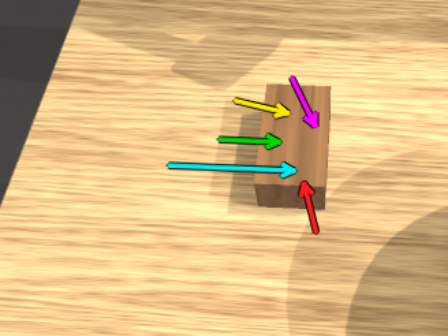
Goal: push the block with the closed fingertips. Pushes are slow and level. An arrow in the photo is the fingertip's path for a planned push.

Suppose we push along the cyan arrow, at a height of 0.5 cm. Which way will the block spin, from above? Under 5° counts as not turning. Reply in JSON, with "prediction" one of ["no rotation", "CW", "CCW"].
{"prediction": "CCW"}
